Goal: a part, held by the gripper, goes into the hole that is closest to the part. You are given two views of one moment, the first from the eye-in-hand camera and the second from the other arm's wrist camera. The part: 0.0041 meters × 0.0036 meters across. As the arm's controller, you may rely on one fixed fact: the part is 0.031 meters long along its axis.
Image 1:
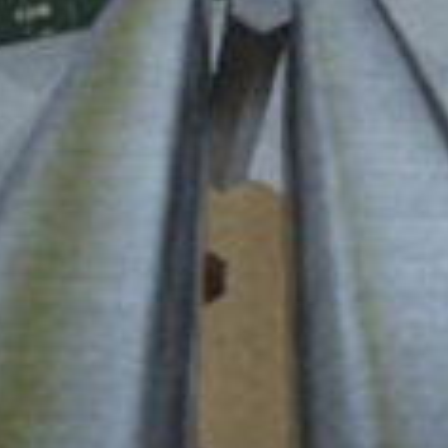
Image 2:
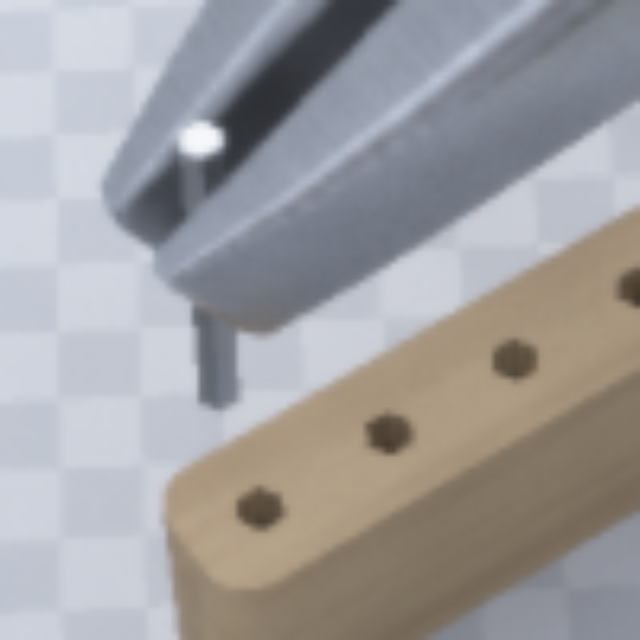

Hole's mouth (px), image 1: (199,277)
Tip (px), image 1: (222,166)
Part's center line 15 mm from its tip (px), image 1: (239,94)
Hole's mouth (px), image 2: (260,508)
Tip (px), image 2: (219,395)
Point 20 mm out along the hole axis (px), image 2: (251,381)
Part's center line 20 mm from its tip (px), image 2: (207,236)
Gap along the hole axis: 18 mm
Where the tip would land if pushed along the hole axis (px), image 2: (229,507)
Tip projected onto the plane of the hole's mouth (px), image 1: (223,248)
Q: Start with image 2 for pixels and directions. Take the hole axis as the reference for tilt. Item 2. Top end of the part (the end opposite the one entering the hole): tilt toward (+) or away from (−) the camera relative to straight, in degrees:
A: -6°
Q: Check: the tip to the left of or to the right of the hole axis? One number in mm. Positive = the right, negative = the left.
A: -3
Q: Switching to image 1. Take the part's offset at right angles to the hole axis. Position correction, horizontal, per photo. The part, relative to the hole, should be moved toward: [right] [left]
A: Left
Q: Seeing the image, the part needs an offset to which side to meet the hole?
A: The left
